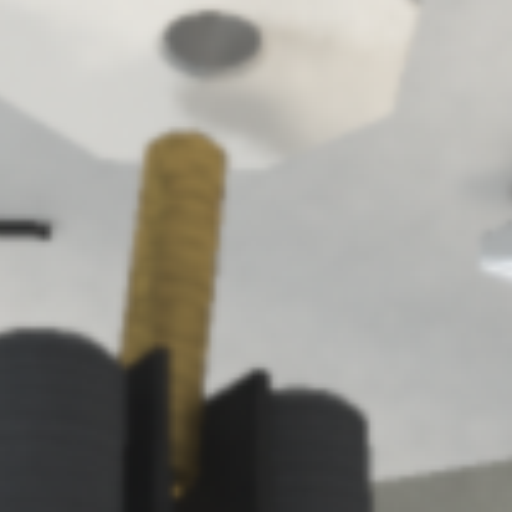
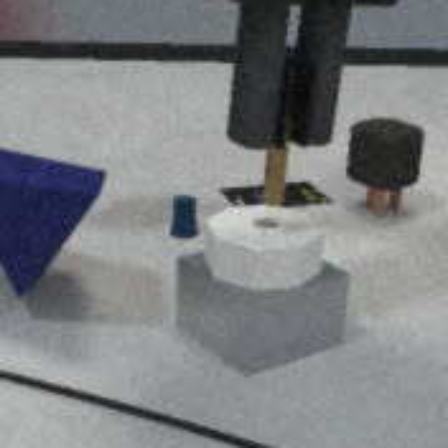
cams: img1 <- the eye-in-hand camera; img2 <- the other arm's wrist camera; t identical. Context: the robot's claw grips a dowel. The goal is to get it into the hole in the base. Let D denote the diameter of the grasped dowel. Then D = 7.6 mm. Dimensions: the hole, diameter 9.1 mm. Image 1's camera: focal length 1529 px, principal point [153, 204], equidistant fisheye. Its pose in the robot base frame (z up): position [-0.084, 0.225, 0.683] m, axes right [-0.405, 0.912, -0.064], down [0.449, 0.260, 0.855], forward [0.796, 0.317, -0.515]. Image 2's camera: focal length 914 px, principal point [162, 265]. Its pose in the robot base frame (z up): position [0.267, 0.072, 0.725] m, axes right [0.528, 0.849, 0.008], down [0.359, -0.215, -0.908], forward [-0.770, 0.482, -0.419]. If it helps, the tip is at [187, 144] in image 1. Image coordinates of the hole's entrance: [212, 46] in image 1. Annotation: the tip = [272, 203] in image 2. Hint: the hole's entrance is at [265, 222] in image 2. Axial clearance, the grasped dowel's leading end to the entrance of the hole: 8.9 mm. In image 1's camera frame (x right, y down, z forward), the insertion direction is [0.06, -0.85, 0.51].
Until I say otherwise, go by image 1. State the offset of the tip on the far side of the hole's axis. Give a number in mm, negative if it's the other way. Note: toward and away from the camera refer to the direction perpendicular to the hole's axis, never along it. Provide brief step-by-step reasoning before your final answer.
Image 1: tip at [187, 144], hole at [212, 46]
Image 2: tip at [272, 203], hole at [265, 222]
Let g be the gap along the axis, d the offset away from image 1's camera, and s the offset to the right in image 1
s ≈ -1.8 mm
In image 1 it looks 9.1 mm out along the axis: 0.8 g + 0.6 d = 9.1
In image 2 it looks 2.1 mm across the axis (right is positive): 0.89 d + 0.46 s = 2.1
Solving: g = 8.9 mm, d = 3.3 mm
Answer: 3.3
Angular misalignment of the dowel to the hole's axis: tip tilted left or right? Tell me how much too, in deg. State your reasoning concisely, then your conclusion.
Tip at [187, 144]
10 mm back along its center line: [176, 242]
If it were straight, that would be at [181, 239]
The difference has a component of 5.0 px left
At about 11.36 px/mm, that's 5.0 / 11.36 = 0.4 mm
Its tail end leans asin(0.4 / 10) = 2° that way, so its tip points right
Answer: 2° right
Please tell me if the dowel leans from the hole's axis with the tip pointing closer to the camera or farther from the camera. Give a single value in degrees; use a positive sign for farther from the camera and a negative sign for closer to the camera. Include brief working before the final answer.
Tip at [187, 144]
10 mm back along its center line: [176, 242]
If it were straight, that would be at [181, 239]
The difference has a component of 3.5 px farther from the camera
At about 5.63 px/mm, that's 3.5 / 5.63 = 0.6 mm
Its tail end leans asin(0.6 / 10) = 3° that way, so its tip points closer to the camera
Answer: -3
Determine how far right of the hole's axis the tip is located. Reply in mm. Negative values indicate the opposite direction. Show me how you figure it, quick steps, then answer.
Tip at [187, 144], hole at [212, 46]
Gap along the axis ≈ 8.9 mm
Pushed straight in, it lands at [192, 66]
Its miss has a component of 19.2 px left
Scale that way ≈ 10.69 px/mm
Offset = 19.2 / 10.69 = 1.8 mm
Answer: -1.8
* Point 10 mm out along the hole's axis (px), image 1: [207, 135]
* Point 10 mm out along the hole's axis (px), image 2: [266, 197]
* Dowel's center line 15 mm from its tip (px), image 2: [276, 165]
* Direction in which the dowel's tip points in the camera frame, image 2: [-0.03, 0.88, 0.48]
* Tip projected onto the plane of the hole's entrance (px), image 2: [270, 226]
